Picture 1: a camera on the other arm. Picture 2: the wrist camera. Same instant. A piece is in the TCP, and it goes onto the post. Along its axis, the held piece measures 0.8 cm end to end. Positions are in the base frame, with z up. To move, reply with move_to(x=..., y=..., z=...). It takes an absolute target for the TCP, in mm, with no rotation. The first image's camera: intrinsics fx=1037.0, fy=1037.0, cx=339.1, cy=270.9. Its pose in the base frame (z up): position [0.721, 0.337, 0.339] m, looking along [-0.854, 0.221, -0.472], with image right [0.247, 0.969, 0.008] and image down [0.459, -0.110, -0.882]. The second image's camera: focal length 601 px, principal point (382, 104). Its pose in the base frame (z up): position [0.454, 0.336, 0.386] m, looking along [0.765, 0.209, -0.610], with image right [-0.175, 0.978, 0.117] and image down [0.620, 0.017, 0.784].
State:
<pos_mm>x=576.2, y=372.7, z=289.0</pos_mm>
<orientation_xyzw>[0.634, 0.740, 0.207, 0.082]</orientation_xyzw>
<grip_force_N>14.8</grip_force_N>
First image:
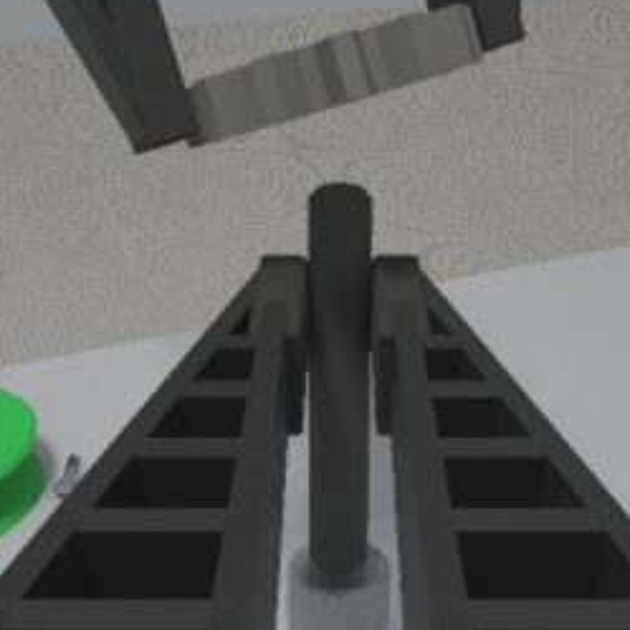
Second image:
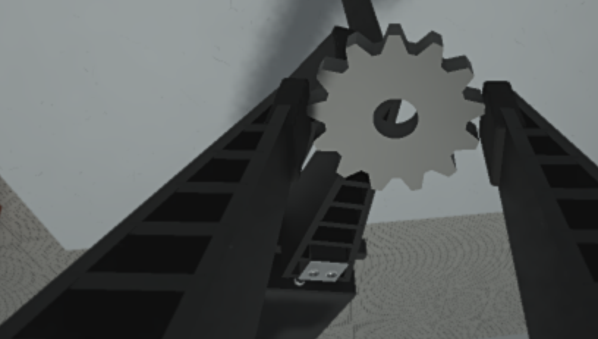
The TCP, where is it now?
x=576.2, y=372.7, z=289.0
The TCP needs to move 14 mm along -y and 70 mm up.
move_to(x=576.2, y=358.7, z=359.0)
